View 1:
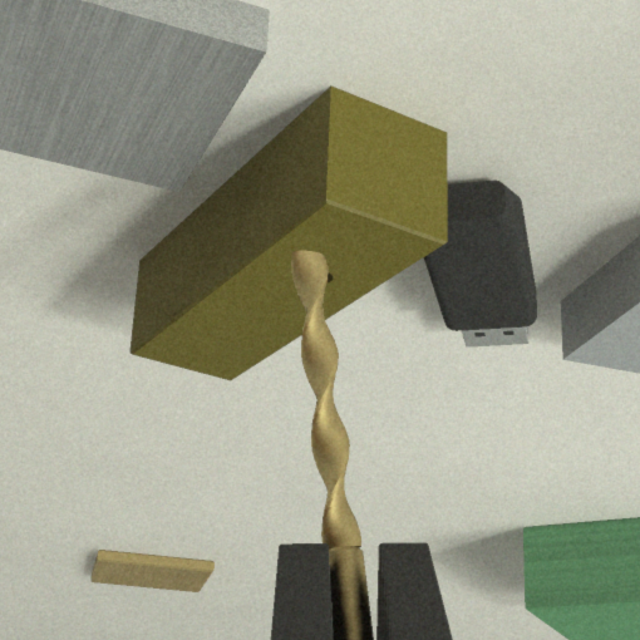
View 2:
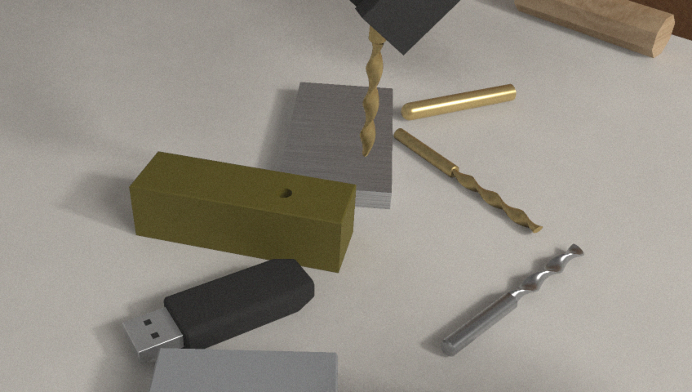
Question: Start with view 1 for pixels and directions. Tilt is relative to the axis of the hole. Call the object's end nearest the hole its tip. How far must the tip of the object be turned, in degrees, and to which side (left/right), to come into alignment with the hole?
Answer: 9 degrees, right
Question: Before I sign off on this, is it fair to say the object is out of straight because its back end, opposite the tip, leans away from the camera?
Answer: Yes
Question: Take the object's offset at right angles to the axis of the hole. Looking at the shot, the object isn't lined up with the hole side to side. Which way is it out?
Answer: Left
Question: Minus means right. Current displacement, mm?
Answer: 1.4 mm
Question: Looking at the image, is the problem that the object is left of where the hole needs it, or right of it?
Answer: It's left of it.
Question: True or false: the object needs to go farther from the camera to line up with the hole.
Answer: True
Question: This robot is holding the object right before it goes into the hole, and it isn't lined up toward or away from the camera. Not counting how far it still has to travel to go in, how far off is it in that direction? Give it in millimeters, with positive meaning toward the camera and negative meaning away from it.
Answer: +25.6 mm
